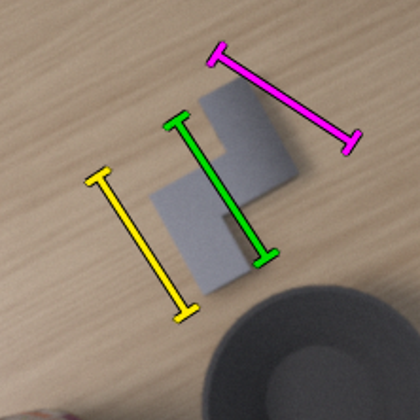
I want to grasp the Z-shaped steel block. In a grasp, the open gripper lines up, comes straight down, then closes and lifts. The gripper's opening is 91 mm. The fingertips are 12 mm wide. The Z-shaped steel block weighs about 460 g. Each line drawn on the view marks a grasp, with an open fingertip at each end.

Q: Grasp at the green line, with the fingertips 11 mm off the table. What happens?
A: It's held firmly, and lifts cleanly.
